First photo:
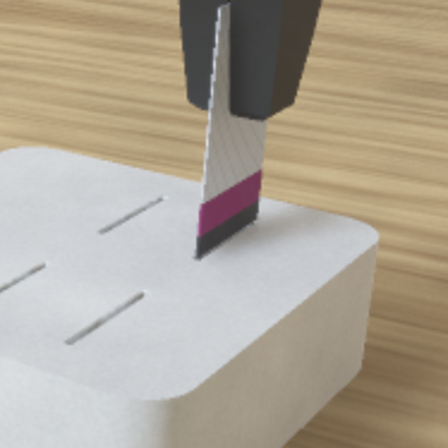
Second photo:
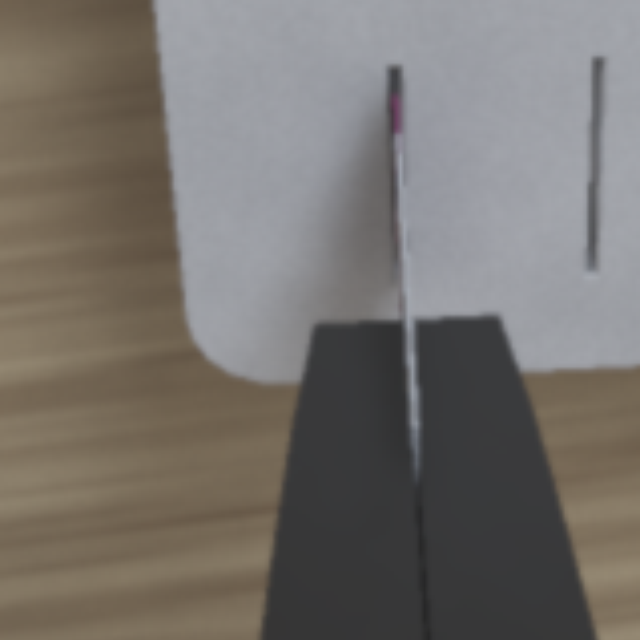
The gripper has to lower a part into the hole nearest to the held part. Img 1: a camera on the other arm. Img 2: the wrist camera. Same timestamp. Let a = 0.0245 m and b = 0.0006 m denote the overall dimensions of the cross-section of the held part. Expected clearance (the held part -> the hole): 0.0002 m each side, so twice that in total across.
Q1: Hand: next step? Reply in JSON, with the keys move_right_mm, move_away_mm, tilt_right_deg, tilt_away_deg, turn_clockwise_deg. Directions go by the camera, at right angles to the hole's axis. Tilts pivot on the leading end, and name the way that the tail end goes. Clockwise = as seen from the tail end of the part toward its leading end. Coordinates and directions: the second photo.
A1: {"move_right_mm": 0.0, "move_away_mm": 0.0, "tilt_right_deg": 0, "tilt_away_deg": 0, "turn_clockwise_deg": 0}
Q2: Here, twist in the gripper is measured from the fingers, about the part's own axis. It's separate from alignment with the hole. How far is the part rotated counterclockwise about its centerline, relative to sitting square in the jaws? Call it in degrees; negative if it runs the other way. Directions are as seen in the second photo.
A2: 0
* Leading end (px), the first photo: (227, 237)
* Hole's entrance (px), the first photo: (227, 238)
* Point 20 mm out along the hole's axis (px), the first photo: (237, 132)
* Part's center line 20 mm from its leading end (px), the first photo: (237, 131)
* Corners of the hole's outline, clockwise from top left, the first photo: (193, 258), (253, 218), (258, 219), (198, 259)
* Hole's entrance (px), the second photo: (397, 179)
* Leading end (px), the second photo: (397, 180)
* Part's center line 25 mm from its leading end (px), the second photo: (408, 366)
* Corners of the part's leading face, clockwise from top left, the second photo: (391, 75), (397, 75), (403, 279), (398, 279)
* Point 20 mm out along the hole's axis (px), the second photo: (405, 323)
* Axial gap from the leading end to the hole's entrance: 0.2 mm
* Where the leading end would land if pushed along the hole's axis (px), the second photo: (397, 179)
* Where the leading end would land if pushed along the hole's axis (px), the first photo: (227, 238)
